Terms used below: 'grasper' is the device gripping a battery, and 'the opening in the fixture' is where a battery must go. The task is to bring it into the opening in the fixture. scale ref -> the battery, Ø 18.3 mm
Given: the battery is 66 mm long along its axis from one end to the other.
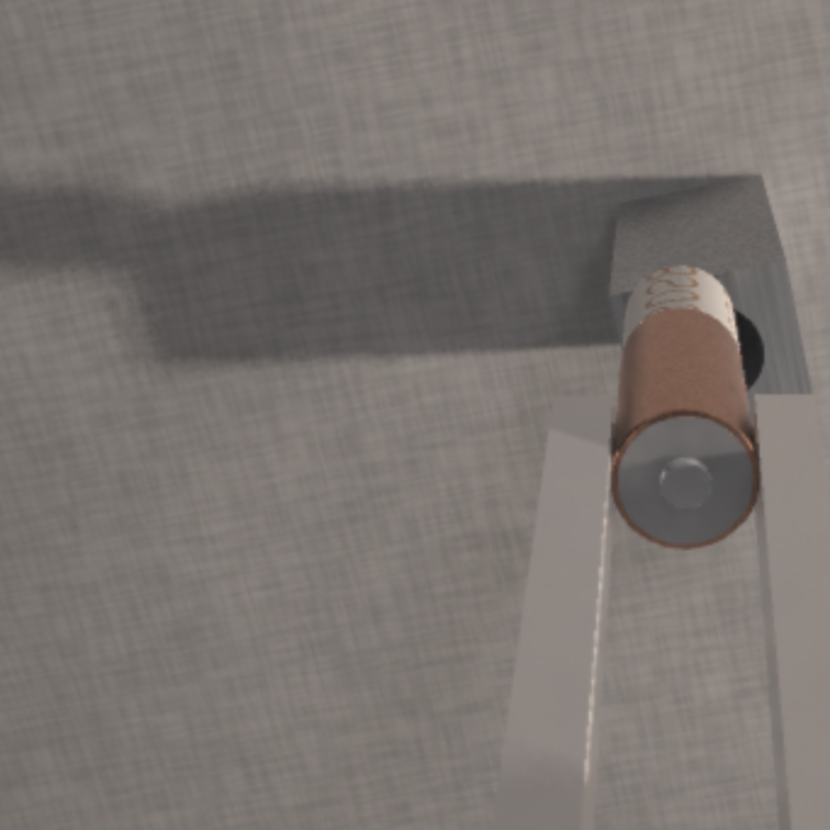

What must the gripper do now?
Tilt the battery's tail end 3° further from the camera, pivoting on its leading end. Shift the battery 5.0 mm to the right and 9.8 mm further from the camera. Then guide it straight in.
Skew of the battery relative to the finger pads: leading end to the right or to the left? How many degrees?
Left, 1°
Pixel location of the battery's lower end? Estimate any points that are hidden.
[679, 317]
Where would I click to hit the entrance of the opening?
[711, 355]
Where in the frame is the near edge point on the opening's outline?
[707, 304]
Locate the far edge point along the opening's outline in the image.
[714, 404]
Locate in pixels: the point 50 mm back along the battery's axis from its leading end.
[683, 432]
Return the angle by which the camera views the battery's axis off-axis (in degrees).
18°
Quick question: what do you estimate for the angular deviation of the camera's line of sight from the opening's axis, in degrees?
23°
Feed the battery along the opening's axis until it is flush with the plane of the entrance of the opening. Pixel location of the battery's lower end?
[678, 304]
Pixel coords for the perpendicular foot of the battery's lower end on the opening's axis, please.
[712, 368]
